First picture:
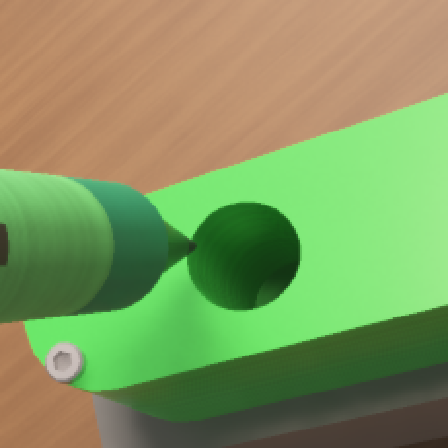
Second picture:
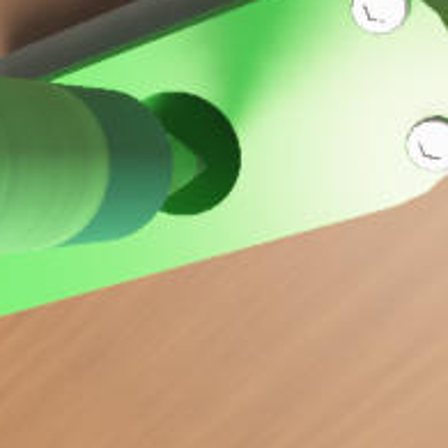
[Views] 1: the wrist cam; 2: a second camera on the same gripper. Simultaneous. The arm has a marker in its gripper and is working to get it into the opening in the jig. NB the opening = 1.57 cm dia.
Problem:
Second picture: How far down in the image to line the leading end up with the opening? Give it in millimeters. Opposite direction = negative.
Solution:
1.2
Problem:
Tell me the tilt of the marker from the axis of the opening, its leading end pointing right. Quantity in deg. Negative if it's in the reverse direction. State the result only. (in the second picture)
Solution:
2
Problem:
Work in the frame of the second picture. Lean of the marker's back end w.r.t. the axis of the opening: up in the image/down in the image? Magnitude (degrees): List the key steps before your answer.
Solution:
Leading end at (199,164)
30 mm back along its center line: (100,165)
If it were straight, that would be at (101,237)
The difference has a component of 68.7 px up in the image
At about 9.64 px/mm, that's 68.7 / 9.64 = 7.1 mm
Its back end leans asin(7.1 / 30) = 14° that way, so its leading end points down in the image
Answer: 14° up
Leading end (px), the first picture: (190,246)
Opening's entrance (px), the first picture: (242,255)
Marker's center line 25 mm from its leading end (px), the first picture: (122,246)
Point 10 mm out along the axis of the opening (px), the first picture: (221,238)
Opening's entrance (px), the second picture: (177,154)
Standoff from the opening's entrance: 6.9 mm
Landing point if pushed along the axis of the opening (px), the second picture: (218,151)
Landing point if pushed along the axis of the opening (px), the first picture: (206,257)
